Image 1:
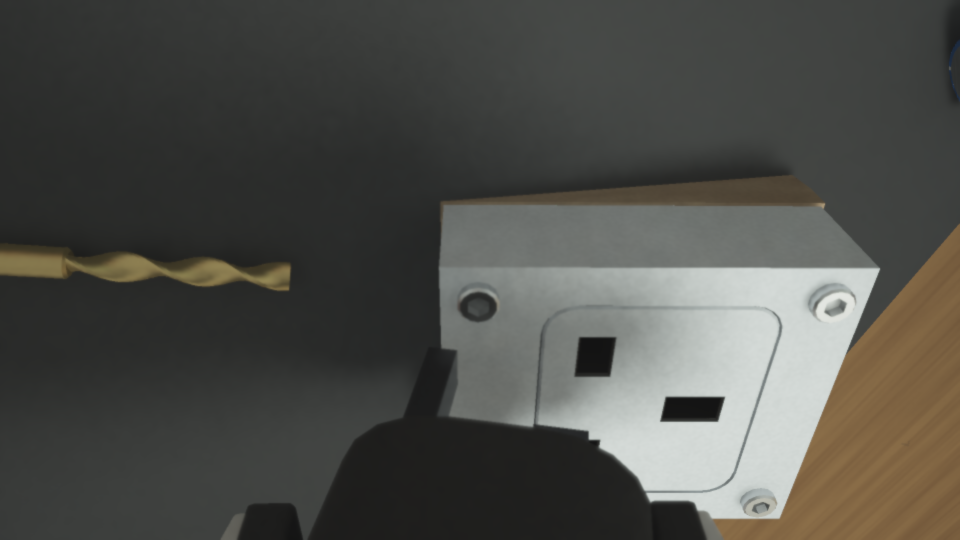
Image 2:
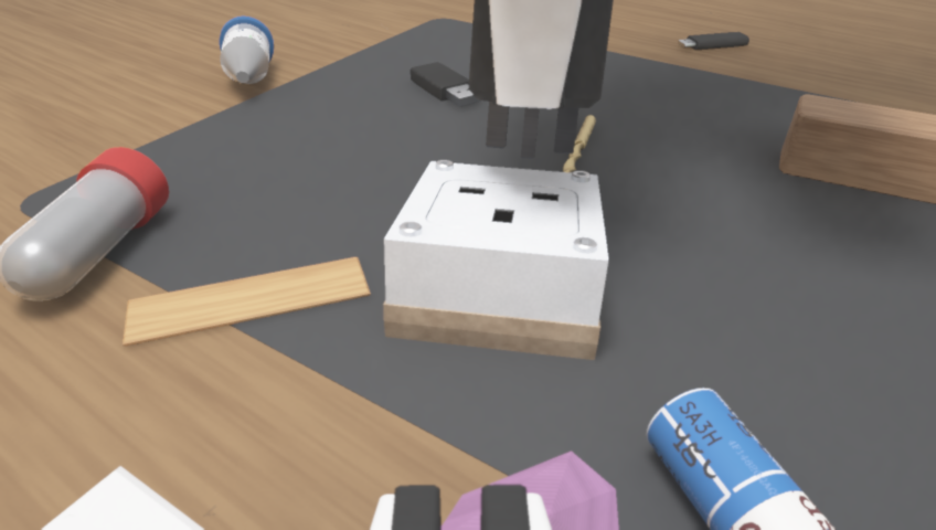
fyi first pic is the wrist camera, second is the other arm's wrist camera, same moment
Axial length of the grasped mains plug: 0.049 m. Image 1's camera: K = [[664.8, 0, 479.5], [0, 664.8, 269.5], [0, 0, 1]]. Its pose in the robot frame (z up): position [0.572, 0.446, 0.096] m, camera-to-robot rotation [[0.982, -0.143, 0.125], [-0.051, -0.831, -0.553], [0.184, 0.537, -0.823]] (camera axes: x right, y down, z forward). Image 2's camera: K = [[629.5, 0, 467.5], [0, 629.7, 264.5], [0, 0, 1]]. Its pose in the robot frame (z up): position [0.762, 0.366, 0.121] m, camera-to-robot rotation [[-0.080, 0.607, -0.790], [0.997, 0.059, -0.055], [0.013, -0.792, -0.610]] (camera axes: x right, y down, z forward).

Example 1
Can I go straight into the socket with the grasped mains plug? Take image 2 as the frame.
Not yet. Tilt the grasped mains plug's back end 10.1 deg toward the viewer, pivoting on its leading end. Shift the grasped mains plug 0.56 cm to the left and 2.26 cm toward the viewer. Then guide it straight in.
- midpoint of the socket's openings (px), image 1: (646, 409)
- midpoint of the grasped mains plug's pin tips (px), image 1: (509, 428)
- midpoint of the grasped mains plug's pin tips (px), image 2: (528, 153)
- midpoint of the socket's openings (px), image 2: (505, 205)
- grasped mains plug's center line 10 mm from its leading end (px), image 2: (531, 121)
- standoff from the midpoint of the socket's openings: 0.85 cm
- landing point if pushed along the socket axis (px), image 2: (526, 179)
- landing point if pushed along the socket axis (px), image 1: (506, 388)
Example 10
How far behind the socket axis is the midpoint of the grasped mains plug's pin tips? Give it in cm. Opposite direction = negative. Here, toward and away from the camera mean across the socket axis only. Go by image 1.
-0.96
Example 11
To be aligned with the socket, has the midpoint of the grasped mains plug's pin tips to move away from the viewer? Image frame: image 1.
yes
